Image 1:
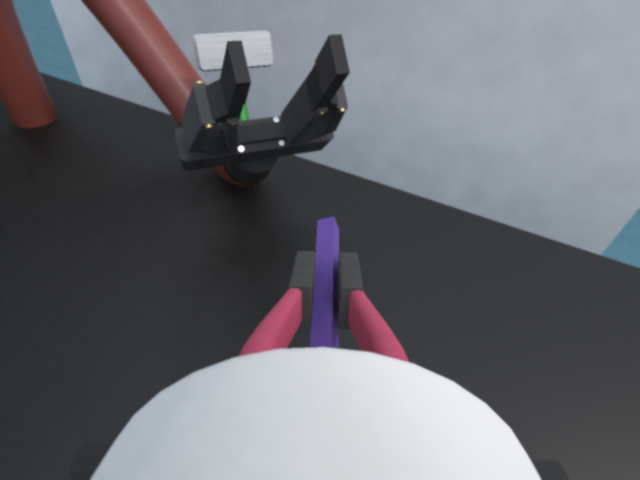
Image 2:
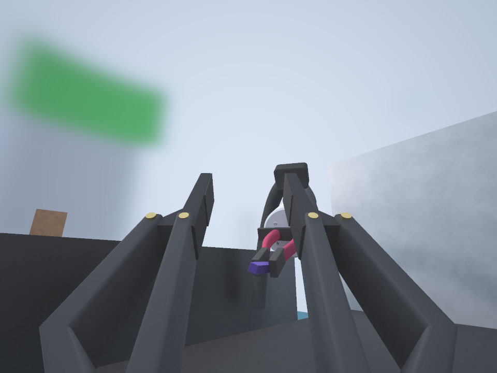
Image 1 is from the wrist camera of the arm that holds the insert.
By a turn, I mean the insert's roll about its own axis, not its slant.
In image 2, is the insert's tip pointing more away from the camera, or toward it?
Toward

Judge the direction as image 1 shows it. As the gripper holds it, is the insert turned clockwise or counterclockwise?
Counterclockwise

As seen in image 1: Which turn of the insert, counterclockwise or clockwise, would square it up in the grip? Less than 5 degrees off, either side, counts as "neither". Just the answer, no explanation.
Clockwise

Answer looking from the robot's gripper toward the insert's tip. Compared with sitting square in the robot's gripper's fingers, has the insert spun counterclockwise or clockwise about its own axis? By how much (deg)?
Counterclockwise, 19 degrees
